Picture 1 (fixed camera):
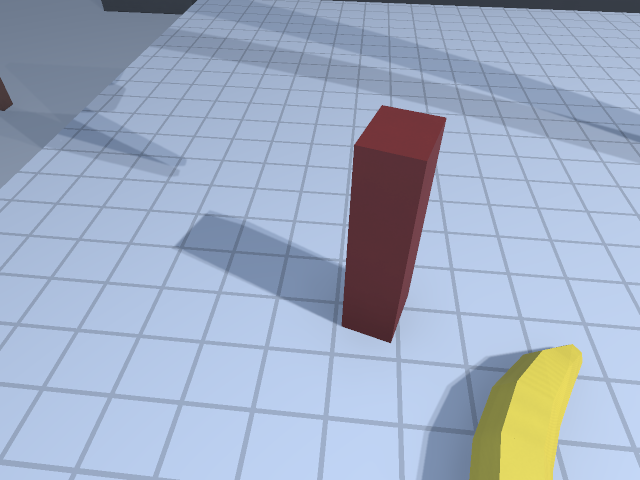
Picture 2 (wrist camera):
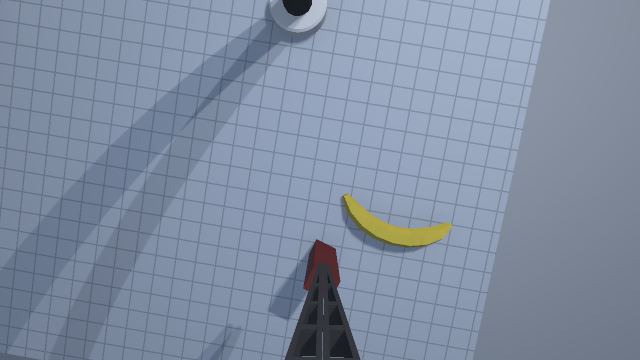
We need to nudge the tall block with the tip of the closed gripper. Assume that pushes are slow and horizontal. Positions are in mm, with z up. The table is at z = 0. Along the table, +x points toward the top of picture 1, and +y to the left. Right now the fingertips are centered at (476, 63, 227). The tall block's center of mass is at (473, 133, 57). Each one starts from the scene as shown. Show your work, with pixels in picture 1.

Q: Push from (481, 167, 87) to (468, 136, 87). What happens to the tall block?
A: Center of mass: (386, 236)
Path: (318, 175) to (390, 193)
The push is 87 mm up, and the edge of the base is 15 mm past the center of mass.
Tipping takes table friction over about 0.2, and most tables have more.
Answer: It starts to tip over.

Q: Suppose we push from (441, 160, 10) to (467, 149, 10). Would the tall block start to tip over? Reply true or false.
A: Center of mass: (386, 236)
Path: (329, 348) to (349, 307)
The push is 10 mm up, and the edge of the base is 20 mm past the center of mass.
Tipping takes table friction over about 2.0, and most tables have less.
Answer: false
